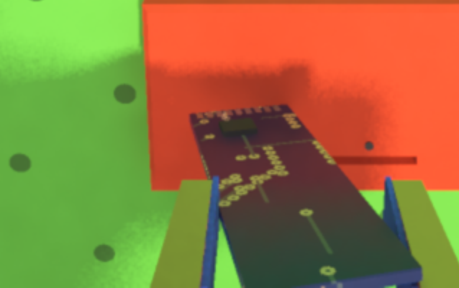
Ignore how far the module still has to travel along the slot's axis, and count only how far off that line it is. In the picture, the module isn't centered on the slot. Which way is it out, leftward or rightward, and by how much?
Leftward, 26.7 mm
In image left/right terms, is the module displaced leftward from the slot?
Yes
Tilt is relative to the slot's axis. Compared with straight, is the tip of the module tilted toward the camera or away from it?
The tip is tilted 17° away from the camera.
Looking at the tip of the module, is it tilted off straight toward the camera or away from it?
Away
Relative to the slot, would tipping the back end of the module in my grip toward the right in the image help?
No
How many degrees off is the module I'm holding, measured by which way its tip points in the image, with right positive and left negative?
-13°
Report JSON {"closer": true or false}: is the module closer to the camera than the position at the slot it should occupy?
{"closer": true}
